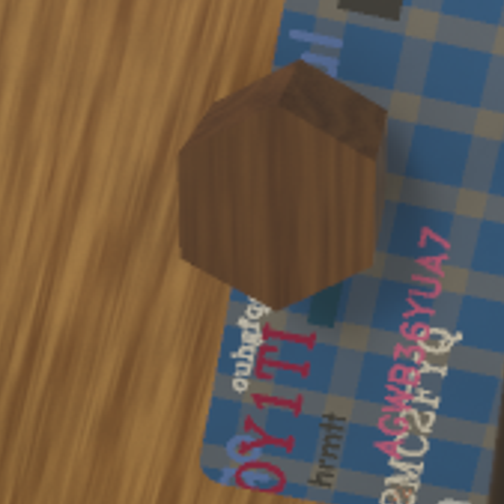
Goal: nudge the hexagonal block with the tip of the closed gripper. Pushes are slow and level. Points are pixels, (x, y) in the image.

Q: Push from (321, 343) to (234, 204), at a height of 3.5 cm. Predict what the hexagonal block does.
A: It slides, and turns clockwise by about 40° (seen from above).
